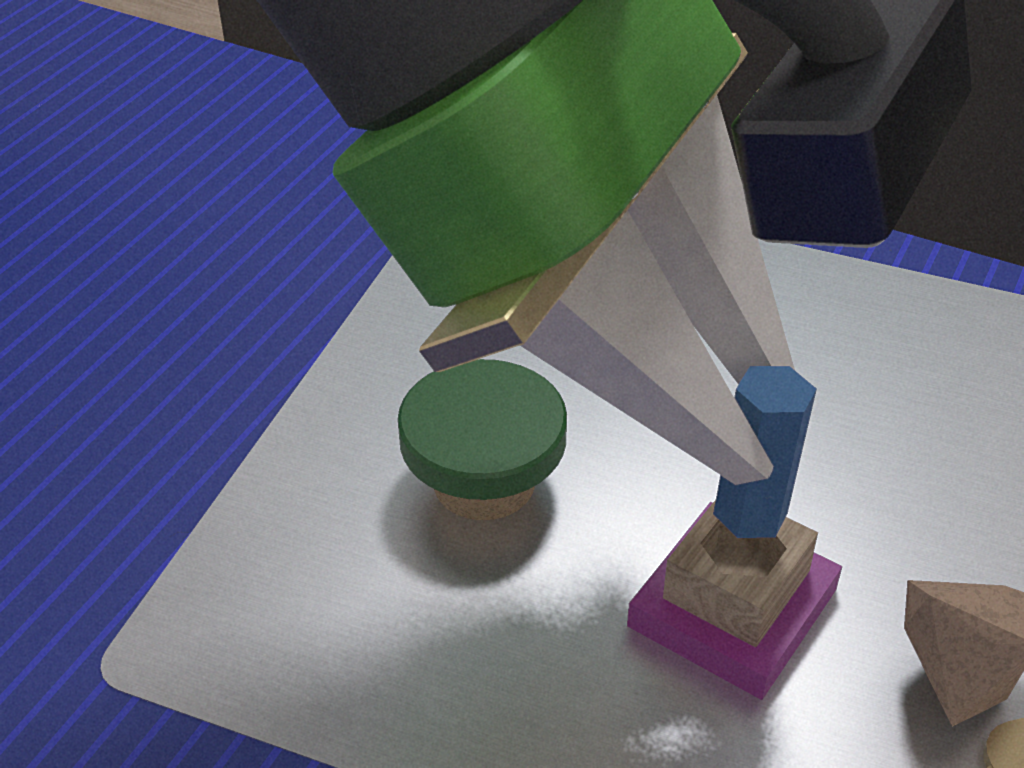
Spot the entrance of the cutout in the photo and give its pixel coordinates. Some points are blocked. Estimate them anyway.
[743, 545]
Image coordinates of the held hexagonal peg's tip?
[750, 513]
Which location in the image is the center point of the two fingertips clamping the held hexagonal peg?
[773, 448]
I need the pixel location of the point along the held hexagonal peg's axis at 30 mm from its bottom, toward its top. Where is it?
[771, 414]
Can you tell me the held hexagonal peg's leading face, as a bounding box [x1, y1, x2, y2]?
[714, 490, 786, 537]
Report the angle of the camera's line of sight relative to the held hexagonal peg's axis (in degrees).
46°
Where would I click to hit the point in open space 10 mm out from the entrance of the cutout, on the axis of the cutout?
[748, 517]
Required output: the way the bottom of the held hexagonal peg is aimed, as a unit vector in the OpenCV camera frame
[-0.03, 0.76, 0.65]
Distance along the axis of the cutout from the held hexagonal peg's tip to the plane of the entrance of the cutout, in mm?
10 mm
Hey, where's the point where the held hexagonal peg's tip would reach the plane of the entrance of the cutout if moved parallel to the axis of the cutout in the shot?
[745, 543]
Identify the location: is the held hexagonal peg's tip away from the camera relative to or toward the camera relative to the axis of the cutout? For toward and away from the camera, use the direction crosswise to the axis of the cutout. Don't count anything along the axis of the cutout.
Away
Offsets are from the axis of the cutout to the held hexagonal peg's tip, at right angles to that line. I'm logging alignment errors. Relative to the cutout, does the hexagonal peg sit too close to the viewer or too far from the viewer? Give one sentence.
It sits too far from the viewer.
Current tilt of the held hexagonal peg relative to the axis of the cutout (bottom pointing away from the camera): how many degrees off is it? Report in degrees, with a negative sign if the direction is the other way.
-4
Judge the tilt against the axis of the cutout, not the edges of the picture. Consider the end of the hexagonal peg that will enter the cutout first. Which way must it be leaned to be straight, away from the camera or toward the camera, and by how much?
Away from the camera, 4°
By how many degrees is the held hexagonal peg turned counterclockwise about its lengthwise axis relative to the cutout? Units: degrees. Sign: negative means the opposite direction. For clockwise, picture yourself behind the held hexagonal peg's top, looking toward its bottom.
8
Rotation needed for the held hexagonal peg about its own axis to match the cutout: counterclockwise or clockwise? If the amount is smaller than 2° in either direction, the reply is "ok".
Clockwise
